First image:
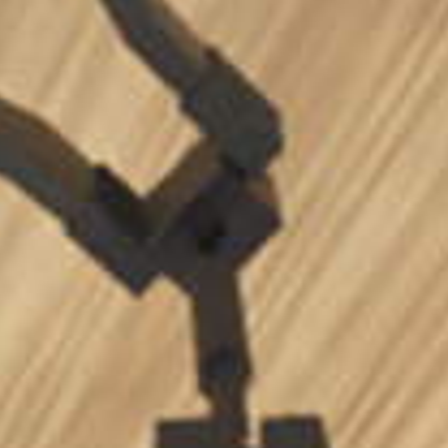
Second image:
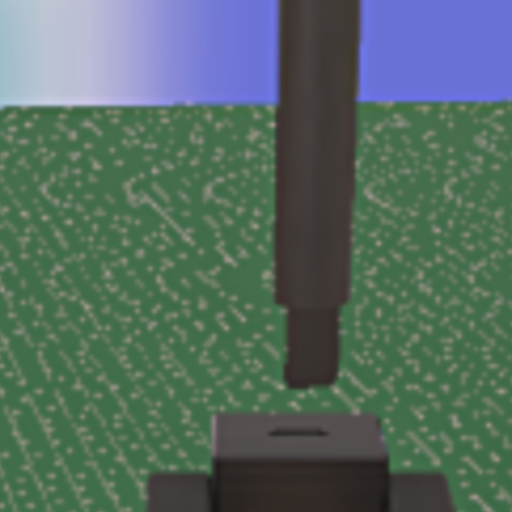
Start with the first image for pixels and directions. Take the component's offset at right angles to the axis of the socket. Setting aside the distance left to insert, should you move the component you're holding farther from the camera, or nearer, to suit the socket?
Nearer
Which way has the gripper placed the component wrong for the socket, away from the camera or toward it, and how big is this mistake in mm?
Away from the camera, 1.2 mm.
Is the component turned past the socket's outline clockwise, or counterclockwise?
counterclockwise
